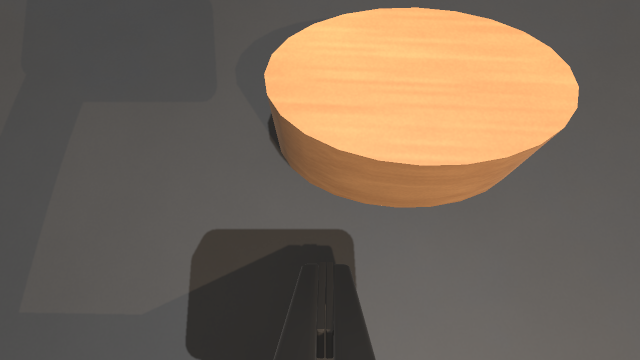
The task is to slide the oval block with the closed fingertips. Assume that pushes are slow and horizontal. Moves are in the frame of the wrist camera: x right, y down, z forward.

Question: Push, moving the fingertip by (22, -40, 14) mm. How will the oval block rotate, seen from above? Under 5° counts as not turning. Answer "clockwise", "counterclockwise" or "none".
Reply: none

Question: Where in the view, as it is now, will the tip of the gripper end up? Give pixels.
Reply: (398, 134)

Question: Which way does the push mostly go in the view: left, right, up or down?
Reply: up

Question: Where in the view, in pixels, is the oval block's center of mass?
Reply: (406, 114)
